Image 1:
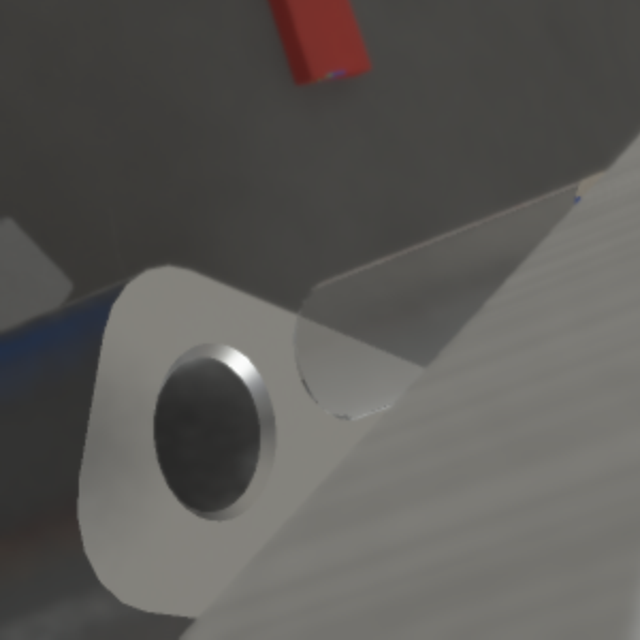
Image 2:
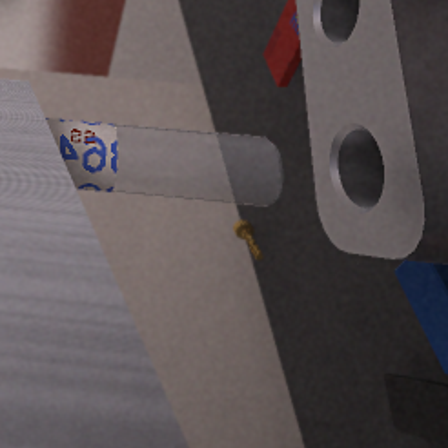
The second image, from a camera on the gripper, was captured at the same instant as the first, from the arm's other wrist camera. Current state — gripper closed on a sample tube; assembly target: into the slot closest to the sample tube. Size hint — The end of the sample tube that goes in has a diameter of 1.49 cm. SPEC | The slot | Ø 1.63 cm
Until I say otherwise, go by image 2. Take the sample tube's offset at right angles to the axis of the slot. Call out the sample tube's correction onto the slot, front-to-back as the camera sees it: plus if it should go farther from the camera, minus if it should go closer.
-2 mm
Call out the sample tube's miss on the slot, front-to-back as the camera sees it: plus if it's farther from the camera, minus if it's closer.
+2 mm
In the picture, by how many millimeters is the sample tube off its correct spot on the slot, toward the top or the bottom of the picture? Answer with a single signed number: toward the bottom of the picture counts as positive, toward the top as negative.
+3 mm
